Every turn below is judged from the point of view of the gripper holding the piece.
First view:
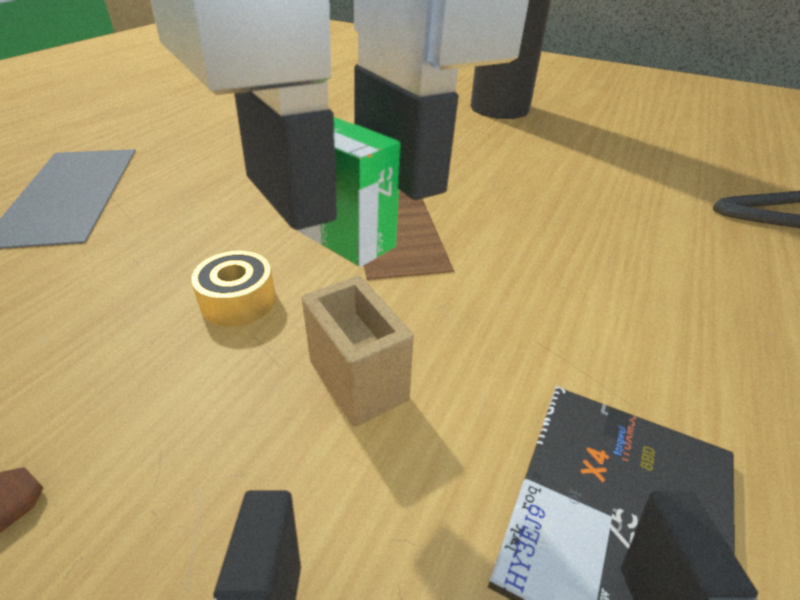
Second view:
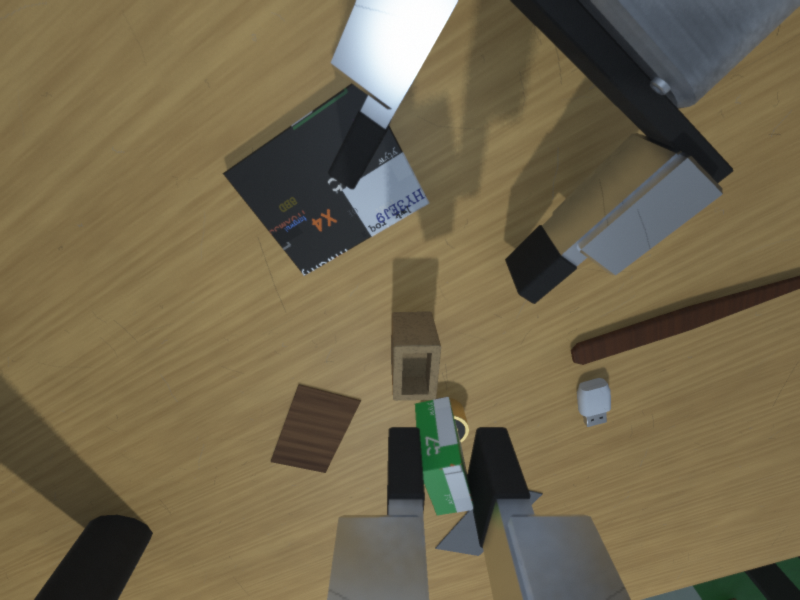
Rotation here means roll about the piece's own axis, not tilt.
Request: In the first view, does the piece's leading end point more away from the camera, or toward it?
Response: Away
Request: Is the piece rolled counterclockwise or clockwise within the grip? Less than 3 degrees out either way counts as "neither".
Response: Counterclockwise
